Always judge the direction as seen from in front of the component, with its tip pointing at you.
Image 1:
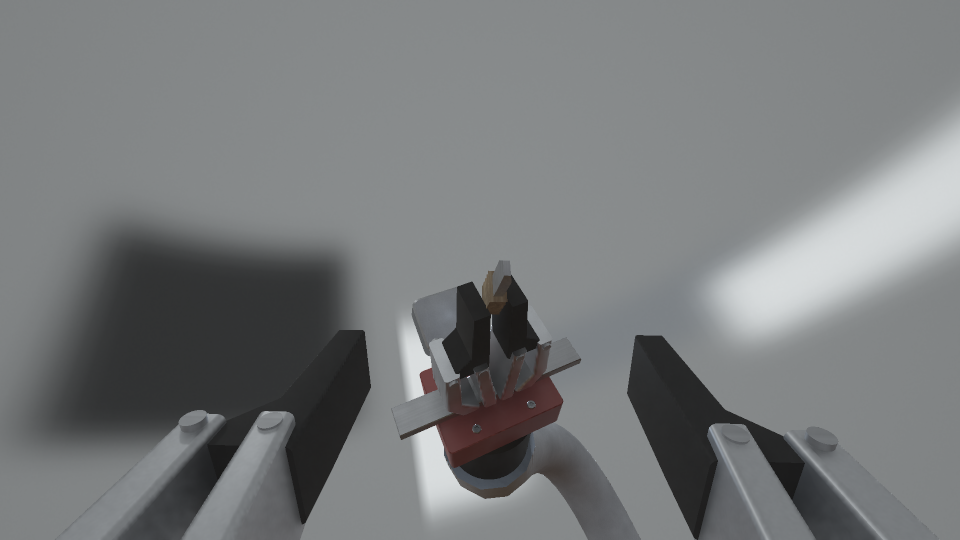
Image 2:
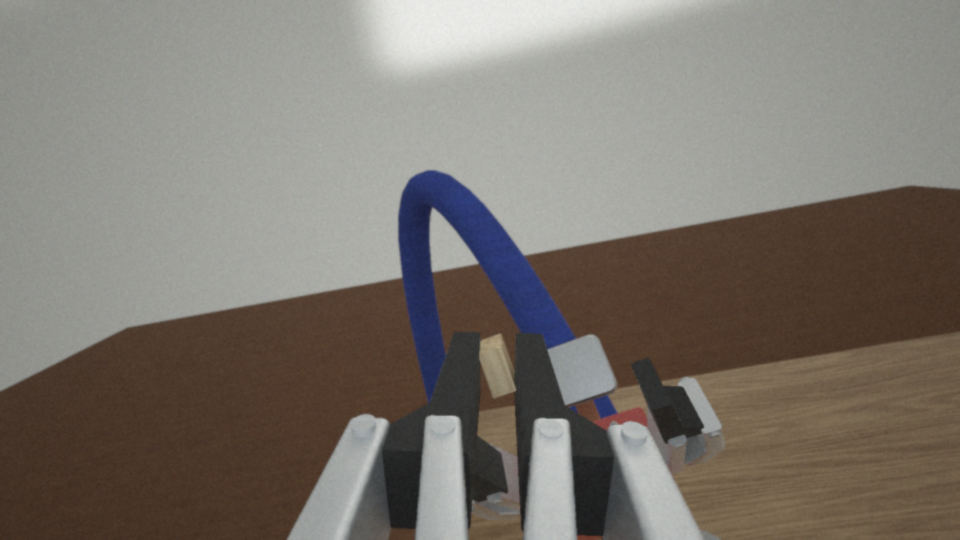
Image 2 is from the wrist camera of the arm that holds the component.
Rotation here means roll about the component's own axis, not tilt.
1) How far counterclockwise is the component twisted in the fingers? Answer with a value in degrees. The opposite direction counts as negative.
-20
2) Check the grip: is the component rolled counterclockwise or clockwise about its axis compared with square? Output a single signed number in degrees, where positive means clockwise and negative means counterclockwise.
20
